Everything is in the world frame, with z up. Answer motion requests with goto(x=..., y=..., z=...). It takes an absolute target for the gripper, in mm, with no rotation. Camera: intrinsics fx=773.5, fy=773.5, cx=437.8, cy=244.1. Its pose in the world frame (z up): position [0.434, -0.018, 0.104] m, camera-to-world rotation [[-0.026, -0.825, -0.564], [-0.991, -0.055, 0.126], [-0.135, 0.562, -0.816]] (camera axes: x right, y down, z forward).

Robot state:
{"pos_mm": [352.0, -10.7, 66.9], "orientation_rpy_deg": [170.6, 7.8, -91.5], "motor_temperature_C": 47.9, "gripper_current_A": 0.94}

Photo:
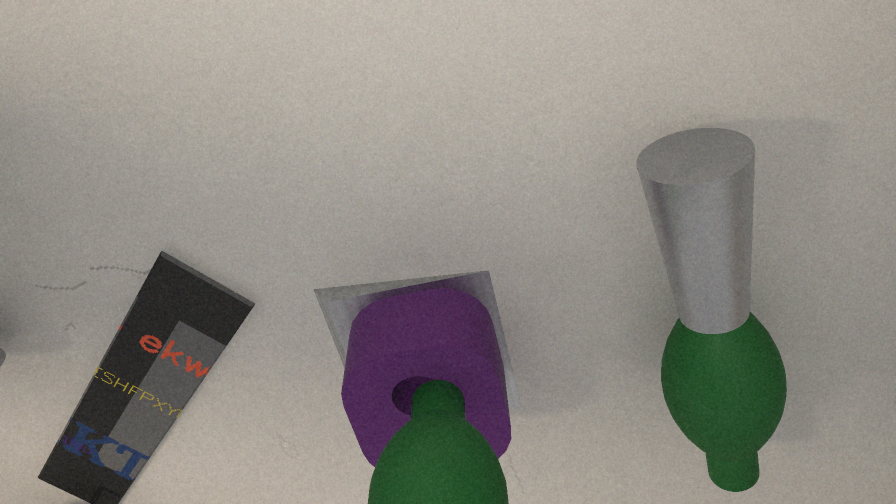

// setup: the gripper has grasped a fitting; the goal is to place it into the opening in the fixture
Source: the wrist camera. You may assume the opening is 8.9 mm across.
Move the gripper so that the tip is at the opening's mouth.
goto(x=352.2, y=-7.6, z=66.7)
